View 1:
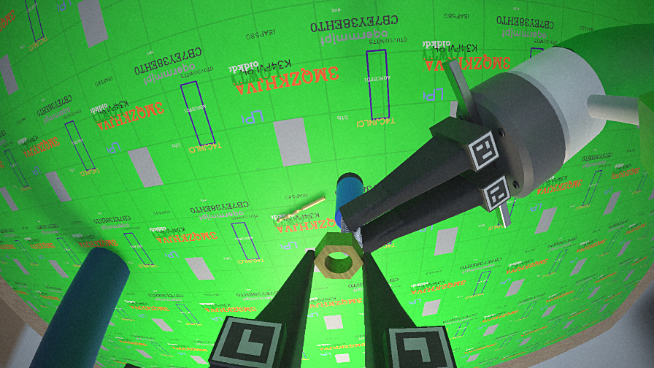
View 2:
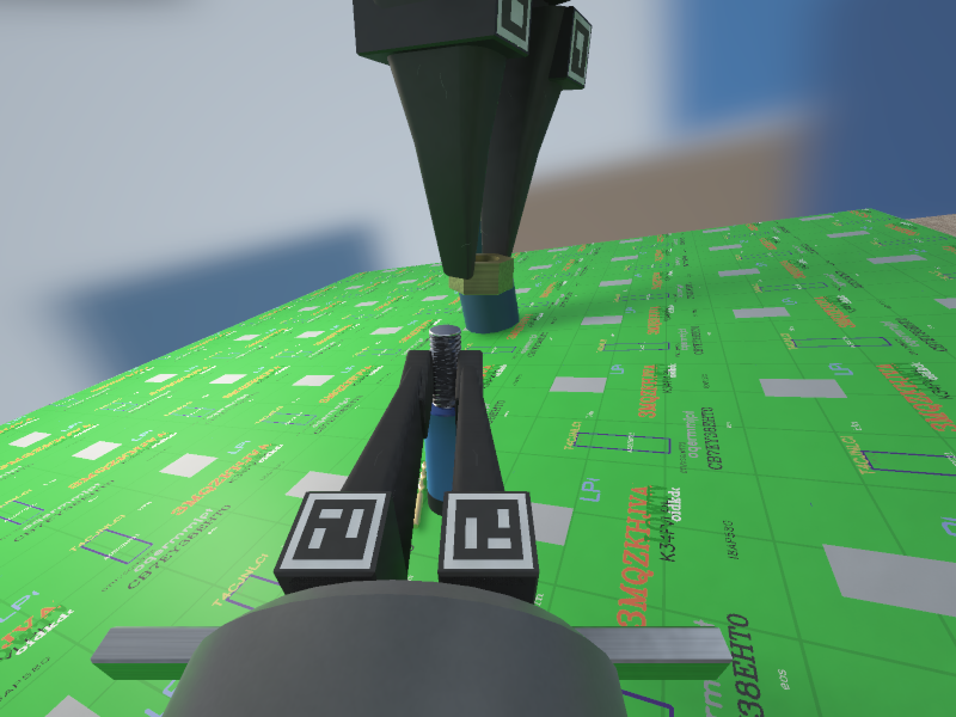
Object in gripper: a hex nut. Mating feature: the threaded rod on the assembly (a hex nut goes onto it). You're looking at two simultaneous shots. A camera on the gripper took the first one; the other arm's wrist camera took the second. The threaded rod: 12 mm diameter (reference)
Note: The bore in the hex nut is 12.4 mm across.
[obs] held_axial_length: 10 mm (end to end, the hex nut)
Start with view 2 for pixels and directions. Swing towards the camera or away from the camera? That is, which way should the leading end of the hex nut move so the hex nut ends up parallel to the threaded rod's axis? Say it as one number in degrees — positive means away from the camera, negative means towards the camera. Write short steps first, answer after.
If it were straight, the hex nut would be seen about 76° from end-on
It's seen about 76° from end-on
Its back end leans 76 - 76 = 0°
Answer: 0
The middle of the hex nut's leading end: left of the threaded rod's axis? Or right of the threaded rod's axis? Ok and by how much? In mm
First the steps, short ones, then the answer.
Leading end at [480, 288], threaded rod at [445, 329]
Gap along the axis ≈ 15.1 mm
Pushed straight on, it lands at [480, 329]
Its miss has a component of 35.7 px right
Scale that way ≈ 2.78 px/mm
Offset = 35.7 / 2.78 = 12.8 mm
Answer: right, 12.8 mm
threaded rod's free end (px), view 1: [351, 248]
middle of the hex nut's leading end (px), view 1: [339, 249]
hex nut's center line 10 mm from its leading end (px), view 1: [338, 262]
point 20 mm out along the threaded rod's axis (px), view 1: [351, 274]
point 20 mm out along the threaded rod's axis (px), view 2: [443, 274]
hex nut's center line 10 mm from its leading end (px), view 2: [480, 258]
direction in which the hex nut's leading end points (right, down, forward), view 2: [0.00, 0.92, 0.40]
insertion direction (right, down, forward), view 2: [0.00, 0.92, 0.40]
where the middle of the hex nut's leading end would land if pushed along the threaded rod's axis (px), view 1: [339, 230]
